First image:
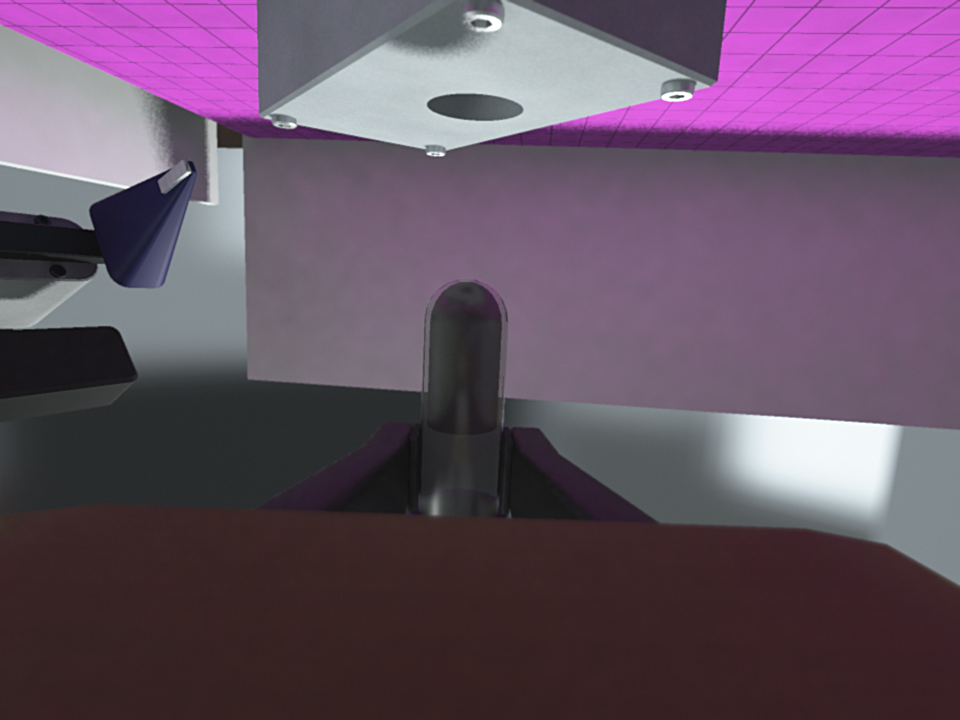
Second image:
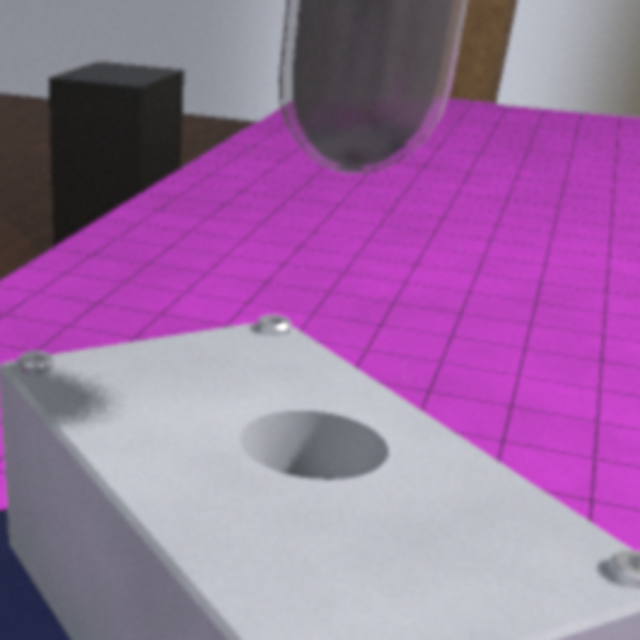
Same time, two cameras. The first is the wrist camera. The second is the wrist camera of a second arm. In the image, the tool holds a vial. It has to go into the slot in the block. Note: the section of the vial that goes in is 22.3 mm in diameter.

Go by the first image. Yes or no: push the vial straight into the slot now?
Yes. It's lined up and straight, so guide it straight in.
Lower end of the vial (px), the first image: (467, 279)
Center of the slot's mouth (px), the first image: (475, 108)
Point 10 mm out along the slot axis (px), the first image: (473, 150)
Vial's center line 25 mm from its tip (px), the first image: (464, 373)
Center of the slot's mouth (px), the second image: (313, 443)
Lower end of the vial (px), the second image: (350, 170)
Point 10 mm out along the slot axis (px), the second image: (321, 385)
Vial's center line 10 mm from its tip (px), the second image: (362, 90)
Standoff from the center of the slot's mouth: 41.8 mm
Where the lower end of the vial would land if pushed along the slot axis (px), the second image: (314, 442)
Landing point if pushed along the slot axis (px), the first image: (475, 108)
